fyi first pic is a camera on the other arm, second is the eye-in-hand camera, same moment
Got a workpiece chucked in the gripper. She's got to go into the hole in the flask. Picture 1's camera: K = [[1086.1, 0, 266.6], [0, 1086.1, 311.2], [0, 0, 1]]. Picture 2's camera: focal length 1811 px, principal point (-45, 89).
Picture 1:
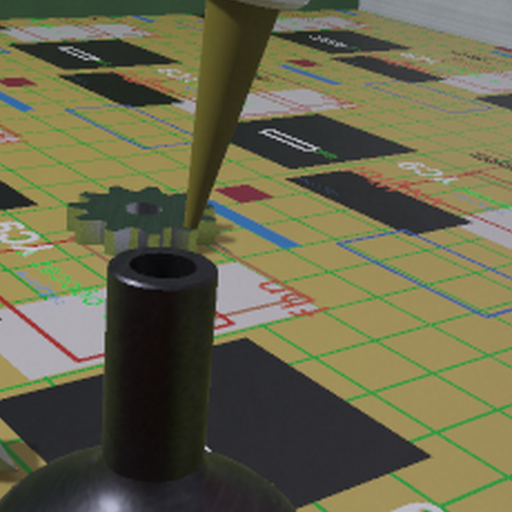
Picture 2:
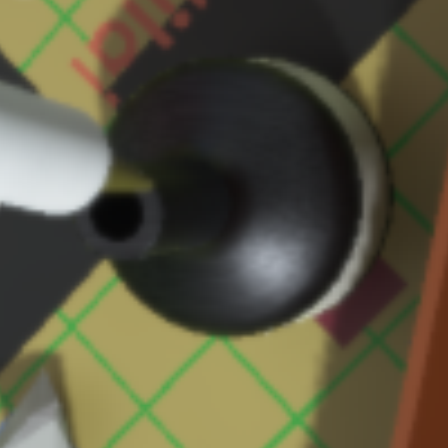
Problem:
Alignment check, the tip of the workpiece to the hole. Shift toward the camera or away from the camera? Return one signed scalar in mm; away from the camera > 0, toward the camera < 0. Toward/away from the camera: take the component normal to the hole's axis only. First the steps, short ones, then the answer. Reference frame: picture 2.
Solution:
Picture 2: tip at (148, 183), hole at (116, 212)
Picture 1: tip at (190, 226), hole at (163, 265)
Let g be the gap along the axis, d the offset away from picture 2's camera, and s the offset downward in picture 2
s ≈ -3.7 mm
In picture 2 it looks -5.3 mm out along the axis: 0.41 g + 0.91 d + 0.01 s = -5.3
In picture 1 it looks 5.2 mm out along the axis: 0.93 g + 0.37 d + 0.02 s = 5.2
Solving: g = 9.7 mm, d = -10.2 mm
Final answer: 10.2
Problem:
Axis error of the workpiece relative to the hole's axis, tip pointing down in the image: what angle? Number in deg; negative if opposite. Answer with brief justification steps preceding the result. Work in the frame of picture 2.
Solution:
Tip at (148, 183)
30 mm back along its center line: (60, 159)
If it were straight, that would be at (61, 193)
The difference has a component of 34.0 px up in the image
At about 7.36 px/mm, that's 34.0 / 7.36 = 4.6 mm
Its back end leans asin(4.6 / 30) = 9° that way, so its tip points down in the image
Final answer: 9
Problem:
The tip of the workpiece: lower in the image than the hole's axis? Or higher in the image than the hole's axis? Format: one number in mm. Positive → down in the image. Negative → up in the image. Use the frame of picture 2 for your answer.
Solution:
-3.7
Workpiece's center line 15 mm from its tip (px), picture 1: (217, 112)
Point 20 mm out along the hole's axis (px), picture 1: (171, 123)
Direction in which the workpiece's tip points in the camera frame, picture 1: [-0.24, 0.88, 0.40]
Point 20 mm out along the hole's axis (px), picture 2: (61, 220)
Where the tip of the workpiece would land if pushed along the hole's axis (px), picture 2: (172, 181)
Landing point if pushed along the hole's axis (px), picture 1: (186, 296)
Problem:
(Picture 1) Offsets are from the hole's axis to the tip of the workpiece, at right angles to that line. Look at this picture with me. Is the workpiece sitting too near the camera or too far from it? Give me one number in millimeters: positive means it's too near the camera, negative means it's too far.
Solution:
+10.3 mm
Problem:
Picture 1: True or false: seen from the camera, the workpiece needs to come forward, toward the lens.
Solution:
False
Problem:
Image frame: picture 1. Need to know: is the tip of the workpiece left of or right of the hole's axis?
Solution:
Right
